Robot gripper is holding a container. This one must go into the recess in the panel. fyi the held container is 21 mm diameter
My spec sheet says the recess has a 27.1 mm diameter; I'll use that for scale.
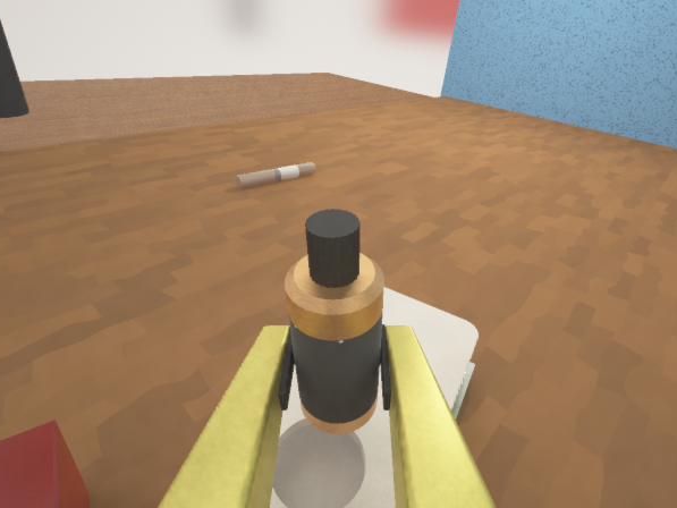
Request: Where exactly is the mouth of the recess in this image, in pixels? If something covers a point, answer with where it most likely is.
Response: [318, 461]
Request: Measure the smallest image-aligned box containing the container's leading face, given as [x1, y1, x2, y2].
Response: [308, 374, 369, 430]
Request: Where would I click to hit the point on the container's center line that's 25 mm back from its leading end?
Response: [336, 338]
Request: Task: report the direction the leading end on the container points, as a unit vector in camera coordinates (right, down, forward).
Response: [0.00, 0.83, 0.56]
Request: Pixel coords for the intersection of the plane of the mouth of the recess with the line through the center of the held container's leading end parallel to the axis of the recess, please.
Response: [337, 434]
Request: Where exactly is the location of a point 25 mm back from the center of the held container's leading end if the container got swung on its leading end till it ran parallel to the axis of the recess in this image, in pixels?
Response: [342, 339]
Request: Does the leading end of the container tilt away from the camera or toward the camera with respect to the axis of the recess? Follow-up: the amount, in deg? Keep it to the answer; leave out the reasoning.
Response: 0 deg
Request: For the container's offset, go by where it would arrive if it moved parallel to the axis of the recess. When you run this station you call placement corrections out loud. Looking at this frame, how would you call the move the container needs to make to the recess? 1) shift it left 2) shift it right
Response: 1
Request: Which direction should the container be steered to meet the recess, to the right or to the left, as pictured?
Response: It should be steered to the left.
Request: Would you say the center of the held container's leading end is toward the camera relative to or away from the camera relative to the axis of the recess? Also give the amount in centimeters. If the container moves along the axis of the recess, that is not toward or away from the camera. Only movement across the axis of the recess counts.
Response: 0.8 cm away
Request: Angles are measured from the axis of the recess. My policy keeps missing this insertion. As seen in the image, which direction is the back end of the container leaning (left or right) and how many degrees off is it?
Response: Left, 3 degrees
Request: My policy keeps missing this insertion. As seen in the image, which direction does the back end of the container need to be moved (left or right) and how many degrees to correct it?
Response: Right, 3 degrees
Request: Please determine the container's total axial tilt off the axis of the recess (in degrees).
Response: 3
